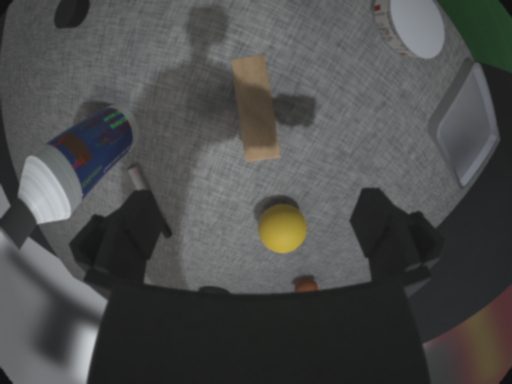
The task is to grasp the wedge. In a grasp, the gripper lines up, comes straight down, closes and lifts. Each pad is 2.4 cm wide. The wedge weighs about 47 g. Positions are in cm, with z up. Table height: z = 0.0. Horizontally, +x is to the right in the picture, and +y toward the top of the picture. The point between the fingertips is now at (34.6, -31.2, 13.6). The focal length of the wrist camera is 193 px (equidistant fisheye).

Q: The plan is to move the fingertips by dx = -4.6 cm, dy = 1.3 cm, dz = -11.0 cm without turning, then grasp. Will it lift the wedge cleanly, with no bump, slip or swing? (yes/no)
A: no

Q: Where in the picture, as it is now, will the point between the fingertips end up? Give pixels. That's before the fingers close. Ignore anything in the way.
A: (208, 119)

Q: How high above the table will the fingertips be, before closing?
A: 2.5 cm

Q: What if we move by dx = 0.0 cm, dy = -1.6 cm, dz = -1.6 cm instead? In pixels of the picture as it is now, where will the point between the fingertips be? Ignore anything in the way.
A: (256, 208)

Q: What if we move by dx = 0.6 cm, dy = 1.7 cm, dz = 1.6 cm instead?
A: (272, 202)
